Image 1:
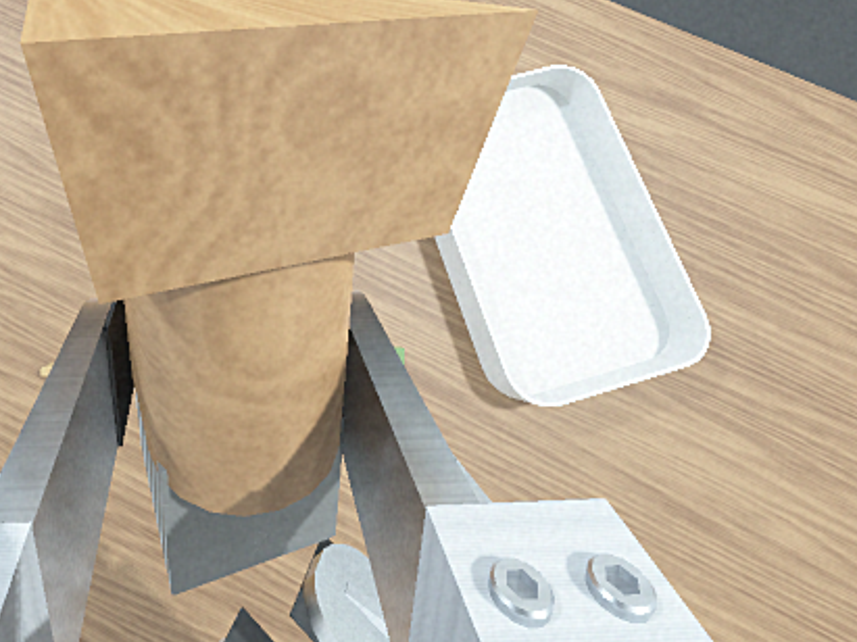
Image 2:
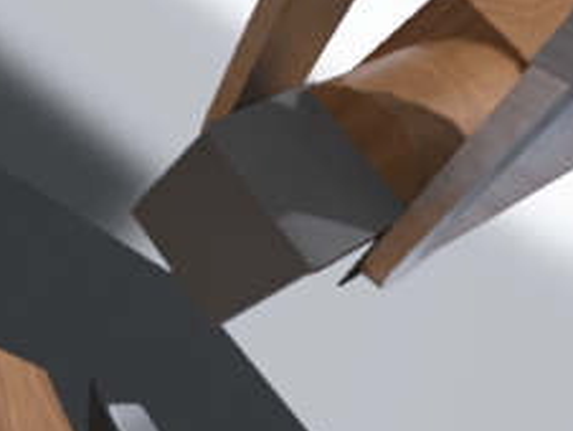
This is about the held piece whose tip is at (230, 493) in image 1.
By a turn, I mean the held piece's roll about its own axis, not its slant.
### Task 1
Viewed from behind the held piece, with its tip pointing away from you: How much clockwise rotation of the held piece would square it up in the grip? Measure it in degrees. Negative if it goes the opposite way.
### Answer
+16.7
